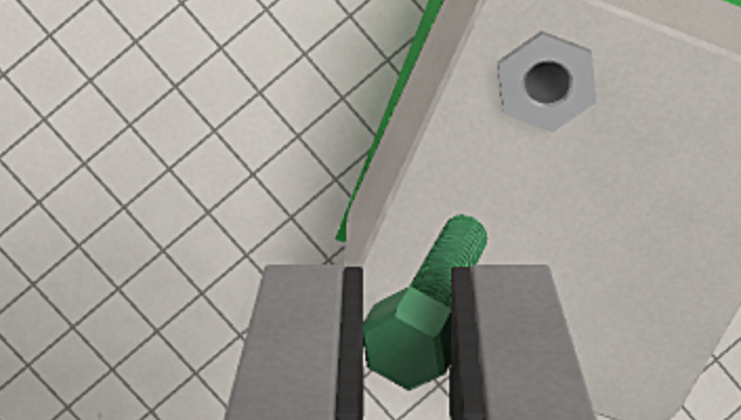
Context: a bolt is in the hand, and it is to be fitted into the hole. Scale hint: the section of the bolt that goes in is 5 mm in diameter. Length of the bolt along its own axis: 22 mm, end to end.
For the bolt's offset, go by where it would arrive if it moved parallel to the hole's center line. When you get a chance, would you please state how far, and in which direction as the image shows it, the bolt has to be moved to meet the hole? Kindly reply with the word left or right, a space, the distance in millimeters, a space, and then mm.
right 12.3 mm

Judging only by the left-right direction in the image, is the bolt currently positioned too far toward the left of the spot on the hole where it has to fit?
Yes

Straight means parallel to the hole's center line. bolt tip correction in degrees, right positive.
-18

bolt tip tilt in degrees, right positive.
18
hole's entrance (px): (547,83)
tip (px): (466,234)
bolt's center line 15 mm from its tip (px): (424,310)
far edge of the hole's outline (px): (550,104)
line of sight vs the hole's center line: 25 degrees
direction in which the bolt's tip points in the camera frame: [0.32, -0.35, 0.88]
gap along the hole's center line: 36.9 mm
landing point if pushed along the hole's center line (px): (452,88)
